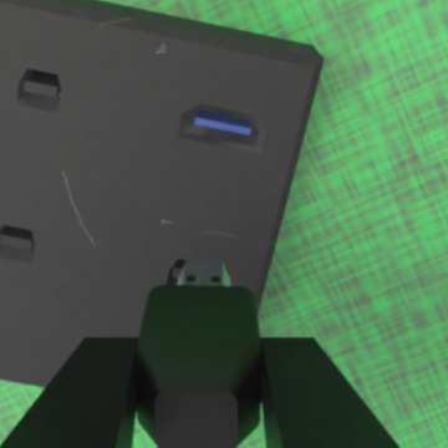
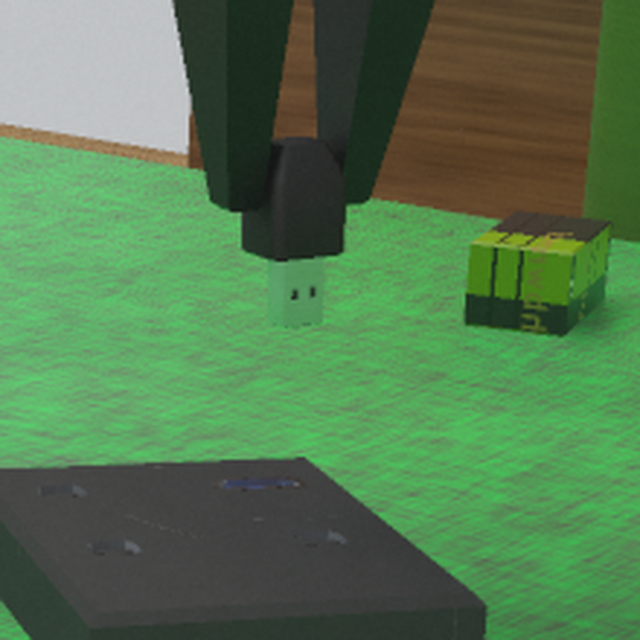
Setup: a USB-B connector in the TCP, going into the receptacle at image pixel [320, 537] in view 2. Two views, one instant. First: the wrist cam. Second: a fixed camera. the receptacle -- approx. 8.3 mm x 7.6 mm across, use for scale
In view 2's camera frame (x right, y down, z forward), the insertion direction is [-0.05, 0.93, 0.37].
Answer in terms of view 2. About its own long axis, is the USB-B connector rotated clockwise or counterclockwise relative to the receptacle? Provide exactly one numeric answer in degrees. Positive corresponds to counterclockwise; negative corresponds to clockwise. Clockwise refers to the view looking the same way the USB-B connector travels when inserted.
12.0
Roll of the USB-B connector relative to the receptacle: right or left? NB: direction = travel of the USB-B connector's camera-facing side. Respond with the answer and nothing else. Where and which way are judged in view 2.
right
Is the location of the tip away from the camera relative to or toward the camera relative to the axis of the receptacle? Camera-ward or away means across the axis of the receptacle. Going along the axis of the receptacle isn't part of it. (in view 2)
away
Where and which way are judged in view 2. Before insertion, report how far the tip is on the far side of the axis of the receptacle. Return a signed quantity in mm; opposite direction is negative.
16.9
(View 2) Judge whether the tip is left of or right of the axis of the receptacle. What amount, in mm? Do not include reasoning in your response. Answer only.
left, 7.2 mm
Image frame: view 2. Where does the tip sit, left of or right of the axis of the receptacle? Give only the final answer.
left
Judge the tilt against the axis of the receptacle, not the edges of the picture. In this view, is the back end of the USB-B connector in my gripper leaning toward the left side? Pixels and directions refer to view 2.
Yes
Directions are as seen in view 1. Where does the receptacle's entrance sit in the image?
(188,277)
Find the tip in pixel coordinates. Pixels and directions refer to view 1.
(204,282)
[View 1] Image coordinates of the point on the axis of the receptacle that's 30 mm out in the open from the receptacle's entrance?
(185,372)
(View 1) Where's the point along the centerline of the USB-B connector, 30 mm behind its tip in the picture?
(196,417)
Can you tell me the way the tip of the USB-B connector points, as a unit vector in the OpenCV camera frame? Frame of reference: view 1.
[0.04, -0.20, 0.98]
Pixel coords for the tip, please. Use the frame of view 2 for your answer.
(291,322)
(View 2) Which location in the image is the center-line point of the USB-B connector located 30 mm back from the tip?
(294,145)
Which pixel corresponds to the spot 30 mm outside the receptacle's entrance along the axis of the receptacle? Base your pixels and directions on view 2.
(332,364)
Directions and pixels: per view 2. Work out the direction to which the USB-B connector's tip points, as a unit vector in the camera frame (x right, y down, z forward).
[0.00, 0.93, 0.36]
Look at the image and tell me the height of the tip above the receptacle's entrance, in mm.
32.9 mm
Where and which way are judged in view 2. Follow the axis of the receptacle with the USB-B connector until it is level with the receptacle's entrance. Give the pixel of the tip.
(280,506)
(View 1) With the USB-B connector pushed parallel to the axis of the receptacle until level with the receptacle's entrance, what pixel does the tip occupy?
(203,196)
